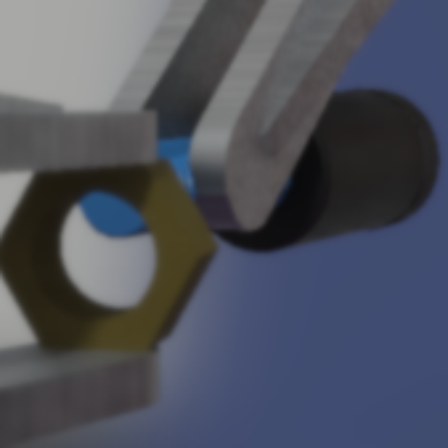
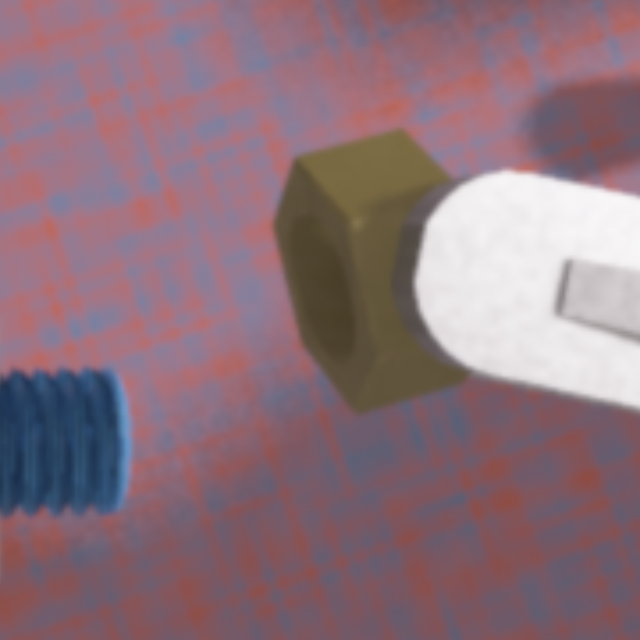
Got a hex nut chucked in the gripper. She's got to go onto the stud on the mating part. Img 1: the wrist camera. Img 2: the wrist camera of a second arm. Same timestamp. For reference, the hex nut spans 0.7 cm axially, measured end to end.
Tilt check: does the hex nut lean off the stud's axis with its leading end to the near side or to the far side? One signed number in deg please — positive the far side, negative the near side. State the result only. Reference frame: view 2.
+1

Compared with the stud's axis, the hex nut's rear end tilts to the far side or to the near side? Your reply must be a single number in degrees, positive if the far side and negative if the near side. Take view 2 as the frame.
-1

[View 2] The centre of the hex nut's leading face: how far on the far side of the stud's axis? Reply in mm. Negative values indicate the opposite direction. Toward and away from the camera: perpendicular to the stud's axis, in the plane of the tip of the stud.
+2

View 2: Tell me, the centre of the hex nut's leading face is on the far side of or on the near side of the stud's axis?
Far side

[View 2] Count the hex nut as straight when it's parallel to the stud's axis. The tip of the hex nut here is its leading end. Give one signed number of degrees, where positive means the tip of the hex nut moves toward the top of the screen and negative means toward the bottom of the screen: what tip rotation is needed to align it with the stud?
14
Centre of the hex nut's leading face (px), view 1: x=120, y=246
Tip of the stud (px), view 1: x=115, y=191
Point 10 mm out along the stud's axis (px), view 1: x=47, y=200
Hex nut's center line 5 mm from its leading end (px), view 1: x=100, y=253
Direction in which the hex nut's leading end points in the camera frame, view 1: [0.20, -0.01, 0.98]
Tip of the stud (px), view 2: x=113, y=440
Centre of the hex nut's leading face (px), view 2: x=321, y=287
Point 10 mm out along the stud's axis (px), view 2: x=294, y=435
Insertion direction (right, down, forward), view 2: [-0.97, 0.00, -0.24]
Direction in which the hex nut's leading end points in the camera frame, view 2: [-0.94, 0.25, -0.23]
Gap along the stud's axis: 13 mm
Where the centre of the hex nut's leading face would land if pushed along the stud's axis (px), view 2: x=99, y=289
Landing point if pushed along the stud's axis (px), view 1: x=201, y=230

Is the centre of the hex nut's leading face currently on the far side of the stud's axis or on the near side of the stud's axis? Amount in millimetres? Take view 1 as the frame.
7 mm to the near side

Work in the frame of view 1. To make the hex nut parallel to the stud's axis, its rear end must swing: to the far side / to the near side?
Far side

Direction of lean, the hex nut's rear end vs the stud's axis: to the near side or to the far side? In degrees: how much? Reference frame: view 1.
14° to the near side

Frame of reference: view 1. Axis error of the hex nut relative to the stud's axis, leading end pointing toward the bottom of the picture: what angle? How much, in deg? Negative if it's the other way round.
-2
